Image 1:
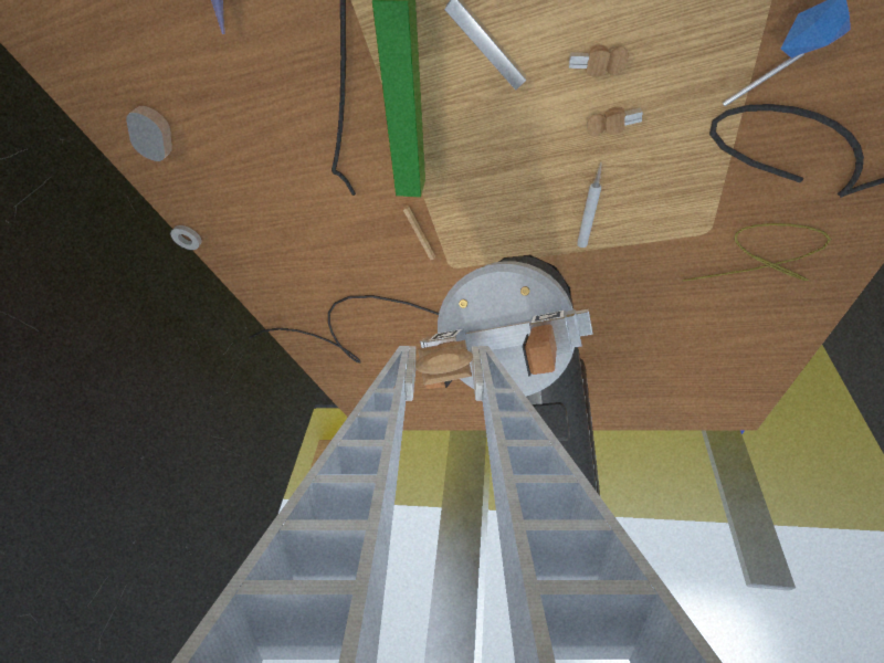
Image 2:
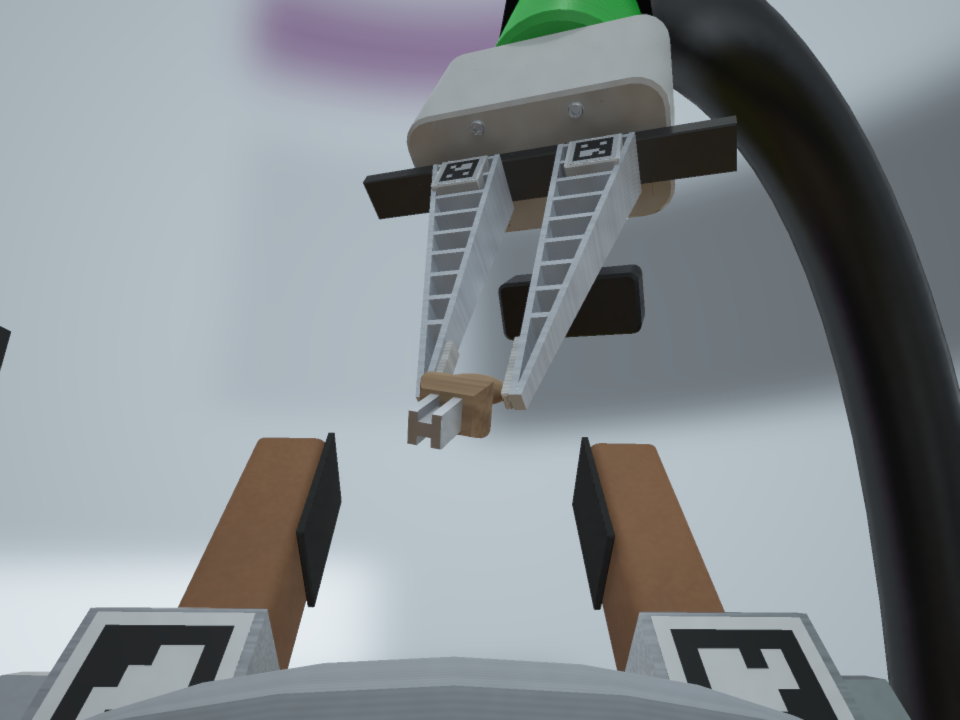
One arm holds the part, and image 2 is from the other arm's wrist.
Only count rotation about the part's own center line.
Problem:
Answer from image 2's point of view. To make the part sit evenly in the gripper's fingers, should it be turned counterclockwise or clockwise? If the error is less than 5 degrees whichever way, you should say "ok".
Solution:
Counterclockwise

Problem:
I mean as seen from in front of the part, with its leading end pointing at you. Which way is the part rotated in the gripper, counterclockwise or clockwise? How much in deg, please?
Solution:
Clockwise, 11 degrees
